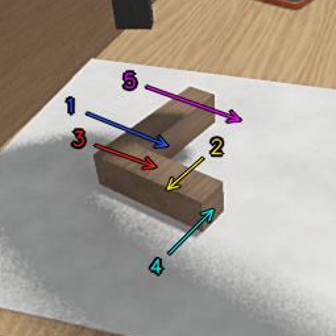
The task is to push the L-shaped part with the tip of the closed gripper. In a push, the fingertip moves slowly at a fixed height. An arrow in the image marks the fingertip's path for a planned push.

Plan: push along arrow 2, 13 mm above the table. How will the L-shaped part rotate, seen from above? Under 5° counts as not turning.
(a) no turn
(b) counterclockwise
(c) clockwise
c
